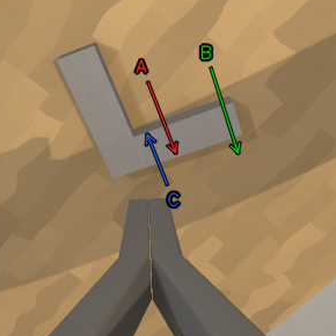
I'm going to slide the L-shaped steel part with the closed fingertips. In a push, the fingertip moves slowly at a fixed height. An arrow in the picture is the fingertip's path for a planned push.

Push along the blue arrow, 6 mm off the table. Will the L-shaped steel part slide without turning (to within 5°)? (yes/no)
yes
